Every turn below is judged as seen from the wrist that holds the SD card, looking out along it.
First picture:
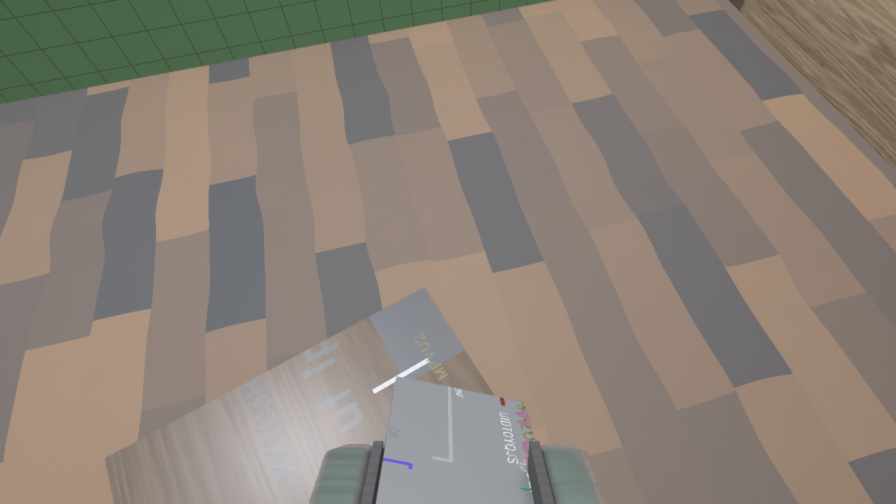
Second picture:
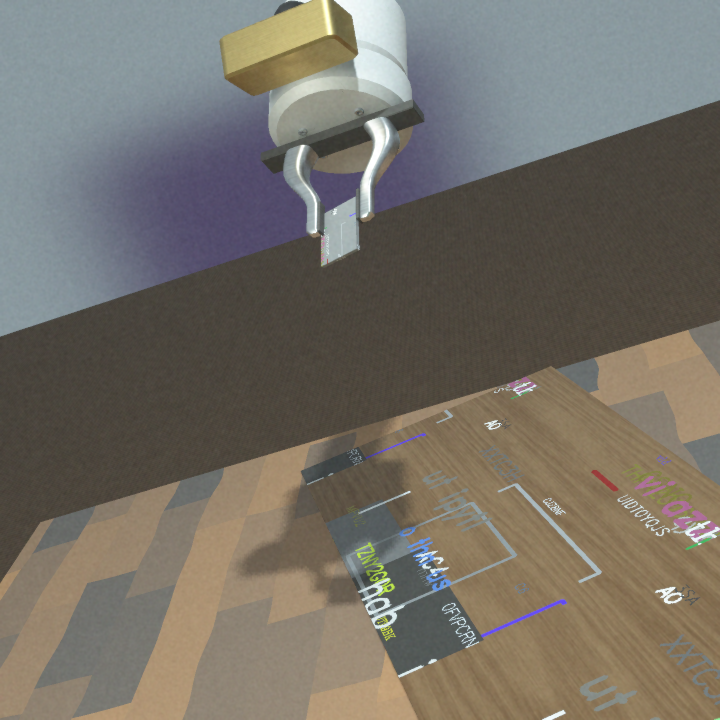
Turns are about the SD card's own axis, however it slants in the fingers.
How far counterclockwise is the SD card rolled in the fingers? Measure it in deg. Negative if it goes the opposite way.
-13

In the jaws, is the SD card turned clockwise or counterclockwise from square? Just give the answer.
Clockwise

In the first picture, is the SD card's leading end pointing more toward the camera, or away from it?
Away
